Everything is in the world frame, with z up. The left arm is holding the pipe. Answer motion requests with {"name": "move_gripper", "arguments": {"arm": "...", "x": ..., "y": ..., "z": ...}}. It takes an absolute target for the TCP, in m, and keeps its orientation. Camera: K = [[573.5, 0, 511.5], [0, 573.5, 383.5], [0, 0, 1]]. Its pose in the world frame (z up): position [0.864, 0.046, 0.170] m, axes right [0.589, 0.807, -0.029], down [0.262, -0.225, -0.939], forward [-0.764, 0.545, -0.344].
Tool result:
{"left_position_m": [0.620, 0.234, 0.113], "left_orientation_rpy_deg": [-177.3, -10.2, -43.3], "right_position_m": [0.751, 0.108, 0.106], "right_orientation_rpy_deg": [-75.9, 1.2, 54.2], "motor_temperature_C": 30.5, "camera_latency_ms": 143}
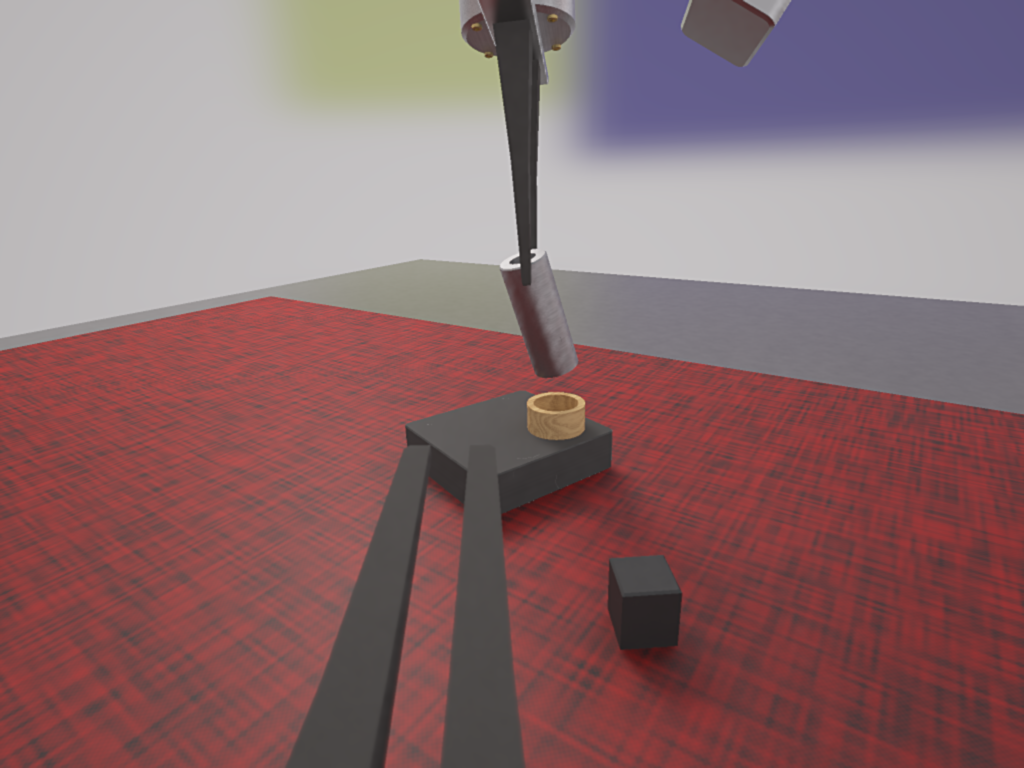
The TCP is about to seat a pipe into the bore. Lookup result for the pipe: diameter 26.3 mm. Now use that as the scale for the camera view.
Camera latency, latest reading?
143 ms
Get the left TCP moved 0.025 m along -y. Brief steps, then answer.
Now at [0.620, 0.234, 0.113]
Move by [0.000, -0.025, 0.000]
x: 0.620 + 0.000 = 0.620
y: 0.234 - 0.025 = 0.209
z: 0.113 + 0.000 = 0.113
=> {"name": "move_gripper", "arguments": {"arm": "left", "x": 0.620, "y": 0.209, "z": 0.113}}
